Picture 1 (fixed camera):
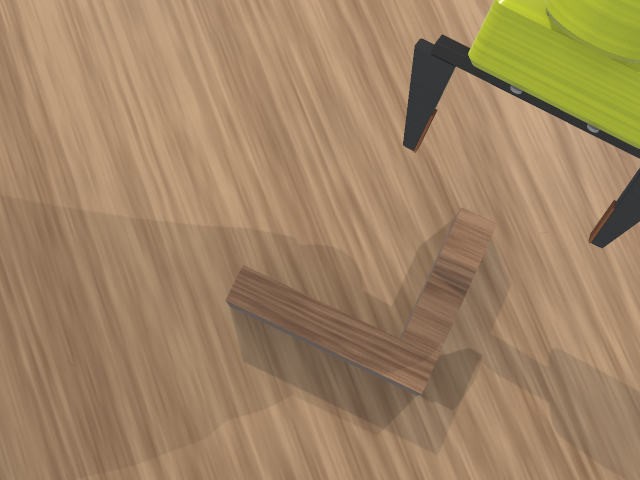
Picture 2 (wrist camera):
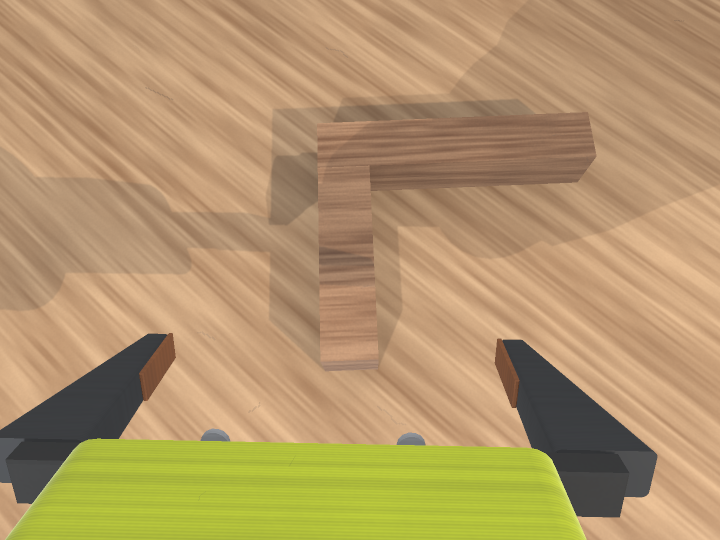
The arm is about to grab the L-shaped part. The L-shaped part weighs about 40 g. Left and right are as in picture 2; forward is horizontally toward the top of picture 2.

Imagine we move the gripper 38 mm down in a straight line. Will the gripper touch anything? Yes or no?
No
